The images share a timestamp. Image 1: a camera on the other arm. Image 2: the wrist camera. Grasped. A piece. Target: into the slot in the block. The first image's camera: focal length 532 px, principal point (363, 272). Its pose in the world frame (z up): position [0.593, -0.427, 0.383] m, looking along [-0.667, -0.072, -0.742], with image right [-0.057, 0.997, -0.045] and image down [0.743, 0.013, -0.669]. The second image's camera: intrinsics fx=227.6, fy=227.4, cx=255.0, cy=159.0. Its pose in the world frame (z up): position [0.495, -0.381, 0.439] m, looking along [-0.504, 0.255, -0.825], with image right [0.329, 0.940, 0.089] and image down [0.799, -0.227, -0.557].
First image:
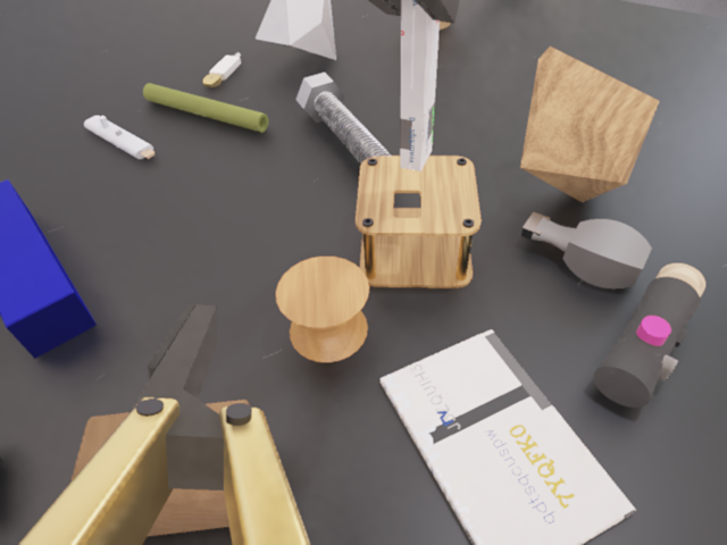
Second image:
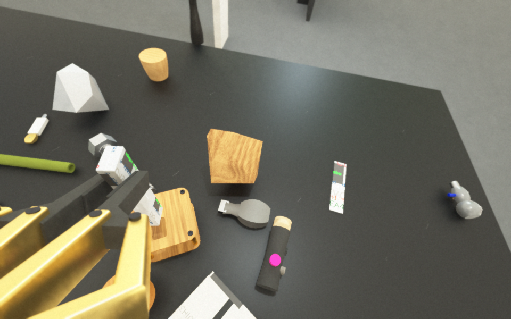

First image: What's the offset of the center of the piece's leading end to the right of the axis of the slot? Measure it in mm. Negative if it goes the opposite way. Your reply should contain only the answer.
3
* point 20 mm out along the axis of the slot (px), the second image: (152, 220)
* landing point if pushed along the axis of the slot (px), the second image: (162, 225)
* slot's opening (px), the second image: (158, 228)
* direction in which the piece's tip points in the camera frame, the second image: [-0.09, 0.56, 0.83]
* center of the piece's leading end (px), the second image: (155, 216)
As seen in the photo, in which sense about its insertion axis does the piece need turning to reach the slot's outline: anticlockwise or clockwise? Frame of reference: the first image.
anticlockwise
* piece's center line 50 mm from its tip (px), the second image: (134, 189)
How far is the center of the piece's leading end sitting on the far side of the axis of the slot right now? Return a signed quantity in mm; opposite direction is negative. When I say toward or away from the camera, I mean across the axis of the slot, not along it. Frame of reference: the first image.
2
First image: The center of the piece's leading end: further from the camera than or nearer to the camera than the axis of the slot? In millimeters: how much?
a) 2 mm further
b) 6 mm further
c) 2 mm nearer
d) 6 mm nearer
a
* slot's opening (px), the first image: (407, 203)
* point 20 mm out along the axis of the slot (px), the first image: (408, 166)
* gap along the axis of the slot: 22 mm
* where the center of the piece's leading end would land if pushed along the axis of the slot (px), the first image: (414, 200)
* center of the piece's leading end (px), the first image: (416, 159)
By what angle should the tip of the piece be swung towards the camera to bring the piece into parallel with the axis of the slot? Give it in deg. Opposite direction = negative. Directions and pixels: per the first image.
0
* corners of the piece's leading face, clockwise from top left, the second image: (152, 207), (163, 207), (159, 225), (147, 225)
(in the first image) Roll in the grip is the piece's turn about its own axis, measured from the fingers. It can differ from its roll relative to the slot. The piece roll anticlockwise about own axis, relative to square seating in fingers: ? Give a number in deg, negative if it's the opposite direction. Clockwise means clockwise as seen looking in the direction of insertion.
3
